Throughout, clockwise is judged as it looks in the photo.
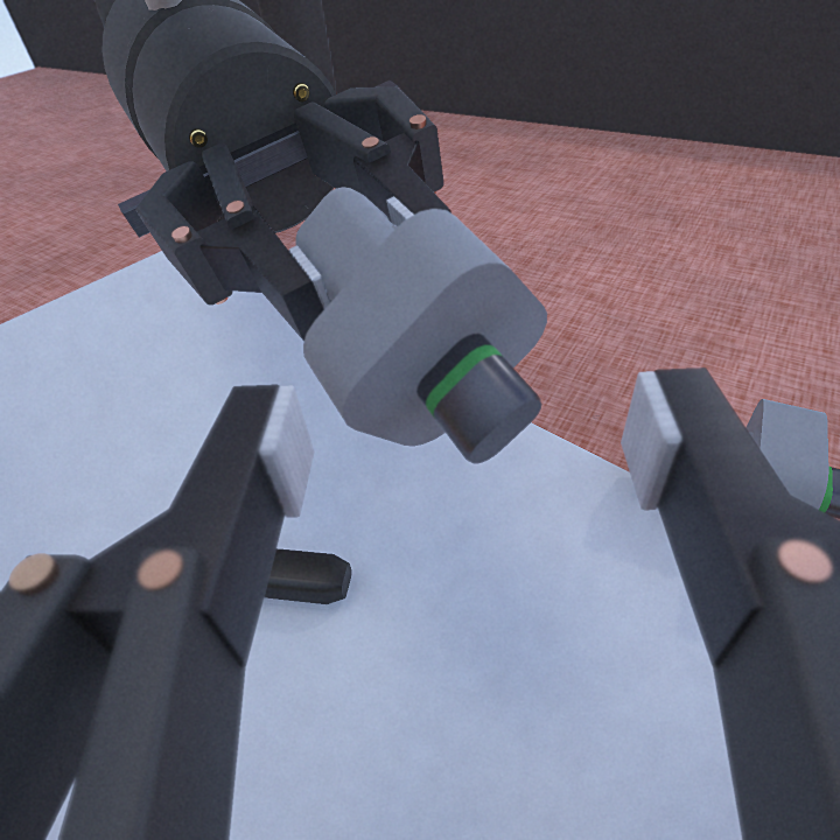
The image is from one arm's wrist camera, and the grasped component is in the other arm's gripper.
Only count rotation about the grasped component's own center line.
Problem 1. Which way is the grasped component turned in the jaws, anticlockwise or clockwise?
anticlockwise

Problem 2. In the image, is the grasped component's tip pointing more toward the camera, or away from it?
toward

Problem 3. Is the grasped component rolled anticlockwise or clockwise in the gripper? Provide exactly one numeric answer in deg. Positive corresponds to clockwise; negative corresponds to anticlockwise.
-29
